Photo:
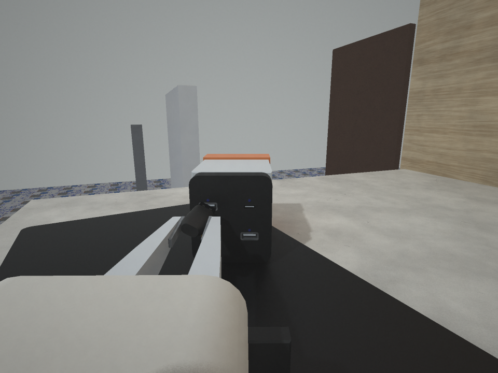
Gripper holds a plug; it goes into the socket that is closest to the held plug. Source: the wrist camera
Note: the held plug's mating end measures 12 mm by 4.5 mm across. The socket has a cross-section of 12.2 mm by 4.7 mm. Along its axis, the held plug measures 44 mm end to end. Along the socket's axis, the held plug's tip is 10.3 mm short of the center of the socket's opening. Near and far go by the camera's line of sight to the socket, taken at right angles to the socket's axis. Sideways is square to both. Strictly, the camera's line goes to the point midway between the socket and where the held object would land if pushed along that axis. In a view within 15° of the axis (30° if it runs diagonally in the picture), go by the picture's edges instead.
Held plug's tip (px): [207, 207]
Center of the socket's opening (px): [208, 206]
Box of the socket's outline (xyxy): [200, 203, 216, 209]
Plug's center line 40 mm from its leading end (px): [191, 227]
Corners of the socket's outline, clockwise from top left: [200, 203], [216, 203], [216, 209], [200, 209]
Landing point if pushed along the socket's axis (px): [209, 203]

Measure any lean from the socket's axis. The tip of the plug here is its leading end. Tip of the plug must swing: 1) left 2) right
1

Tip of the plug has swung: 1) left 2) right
2

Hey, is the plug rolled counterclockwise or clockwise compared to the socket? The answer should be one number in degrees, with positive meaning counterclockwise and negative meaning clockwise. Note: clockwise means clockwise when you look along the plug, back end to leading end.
-26

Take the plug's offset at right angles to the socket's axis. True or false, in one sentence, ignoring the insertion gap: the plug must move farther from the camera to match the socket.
True, it must move farther from the camera.

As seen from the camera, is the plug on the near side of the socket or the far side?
near

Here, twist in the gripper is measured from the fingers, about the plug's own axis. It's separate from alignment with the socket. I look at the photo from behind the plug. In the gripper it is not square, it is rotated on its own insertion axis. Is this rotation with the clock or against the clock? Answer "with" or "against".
with
